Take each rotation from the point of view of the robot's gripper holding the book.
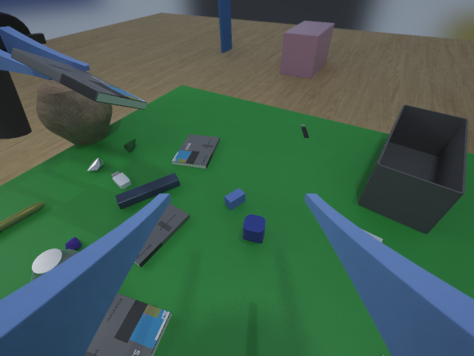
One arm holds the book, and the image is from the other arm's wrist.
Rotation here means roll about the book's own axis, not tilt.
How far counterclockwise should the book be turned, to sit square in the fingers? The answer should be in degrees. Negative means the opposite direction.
-27
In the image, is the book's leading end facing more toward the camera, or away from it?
toward
